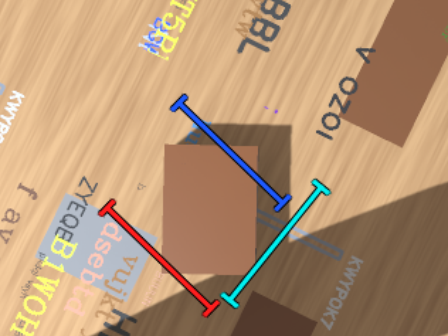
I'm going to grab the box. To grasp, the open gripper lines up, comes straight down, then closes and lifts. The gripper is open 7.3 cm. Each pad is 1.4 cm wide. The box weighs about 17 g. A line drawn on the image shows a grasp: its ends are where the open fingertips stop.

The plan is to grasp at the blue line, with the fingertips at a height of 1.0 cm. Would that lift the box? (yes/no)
no
